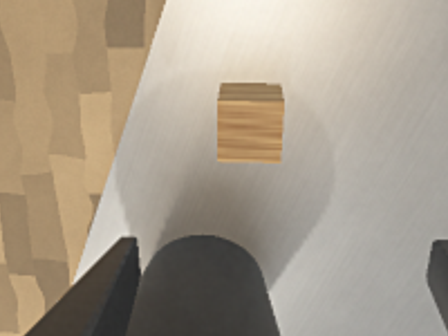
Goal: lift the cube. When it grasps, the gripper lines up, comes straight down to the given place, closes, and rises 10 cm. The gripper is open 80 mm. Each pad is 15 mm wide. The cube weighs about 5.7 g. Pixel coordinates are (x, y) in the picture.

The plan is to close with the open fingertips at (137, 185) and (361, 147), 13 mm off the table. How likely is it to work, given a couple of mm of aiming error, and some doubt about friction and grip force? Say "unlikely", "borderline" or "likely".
borderline
